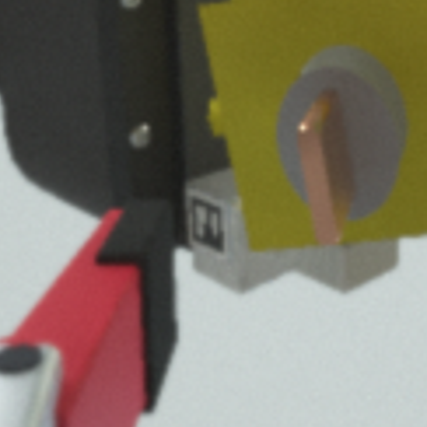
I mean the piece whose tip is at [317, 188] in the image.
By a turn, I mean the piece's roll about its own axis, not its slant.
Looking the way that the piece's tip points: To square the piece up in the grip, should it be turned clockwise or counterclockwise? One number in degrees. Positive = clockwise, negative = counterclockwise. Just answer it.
-9.4
